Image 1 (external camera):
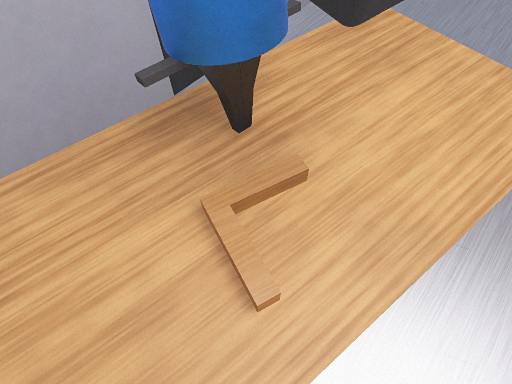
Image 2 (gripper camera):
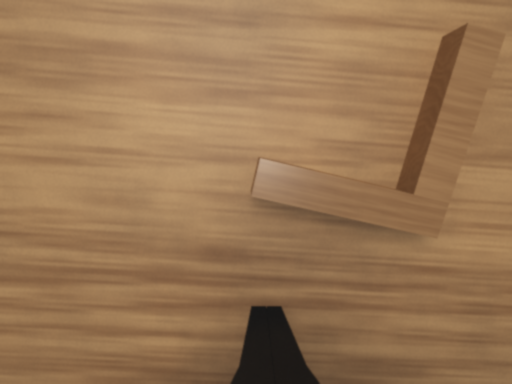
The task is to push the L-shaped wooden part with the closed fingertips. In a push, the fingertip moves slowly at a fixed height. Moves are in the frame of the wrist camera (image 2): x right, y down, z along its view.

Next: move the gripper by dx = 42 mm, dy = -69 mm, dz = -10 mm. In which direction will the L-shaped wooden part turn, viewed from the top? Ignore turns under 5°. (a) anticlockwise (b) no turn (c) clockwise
c
